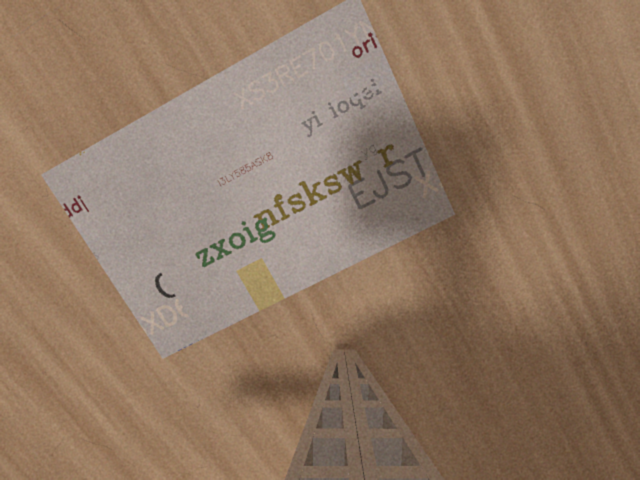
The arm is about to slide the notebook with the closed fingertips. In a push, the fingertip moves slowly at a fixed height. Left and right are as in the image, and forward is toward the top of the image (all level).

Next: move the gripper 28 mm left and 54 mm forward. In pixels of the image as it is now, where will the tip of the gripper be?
[271, 225]

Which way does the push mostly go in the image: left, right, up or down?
up

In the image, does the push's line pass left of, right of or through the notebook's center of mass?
Through it

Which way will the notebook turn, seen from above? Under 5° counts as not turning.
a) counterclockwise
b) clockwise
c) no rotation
c
